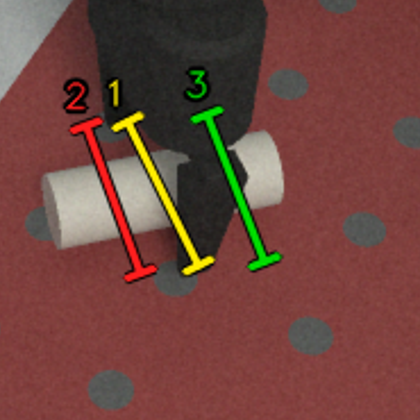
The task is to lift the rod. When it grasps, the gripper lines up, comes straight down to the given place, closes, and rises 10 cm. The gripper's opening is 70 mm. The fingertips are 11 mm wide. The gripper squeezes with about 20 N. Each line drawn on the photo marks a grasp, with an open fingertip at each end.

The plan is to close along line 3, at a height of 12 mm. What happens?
It's held firmly, and lifts cleanly.
